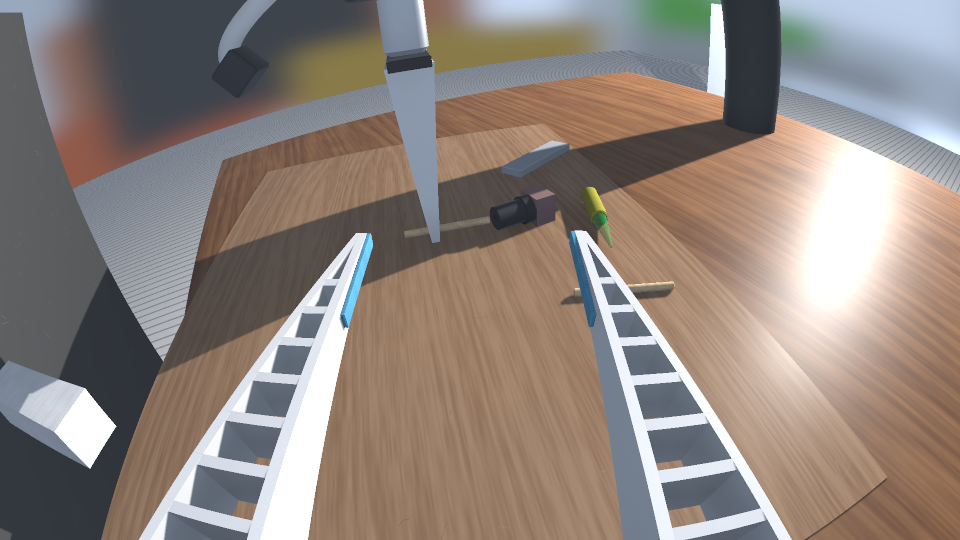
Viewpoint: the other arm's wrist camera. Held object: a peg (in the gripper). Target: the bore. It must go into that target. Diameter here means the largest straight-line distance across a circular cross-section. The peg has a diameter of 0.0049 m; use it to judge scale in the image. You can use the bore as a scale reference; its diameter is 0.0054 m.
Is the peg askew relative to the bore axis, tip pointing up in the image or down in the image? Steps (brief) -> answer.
Tip at (489, 219)
50 mm back along its center line: (420, 231)
If it were straight, that would be at (424, 241)
The difference has a component of 10.2 px up in the image
At about 1.45 px/mm, that's 10.2 / 1.45 = 7.0 mm
Its back end leans asin(7.0 / 50) = 8° that way, so its tip points down in the image
Answer: down
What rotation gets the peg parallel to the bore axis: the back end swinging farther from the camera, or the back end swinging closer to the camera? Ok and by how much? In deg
14 deg closer
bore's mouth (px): (495, 218)
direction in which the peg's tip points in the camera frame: [0.98, -0.18, 0.11]
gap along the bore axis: 4.5 mm
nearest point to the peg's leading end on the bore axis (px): (489, 220)
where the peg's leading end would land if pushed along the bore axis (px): (495, 217)
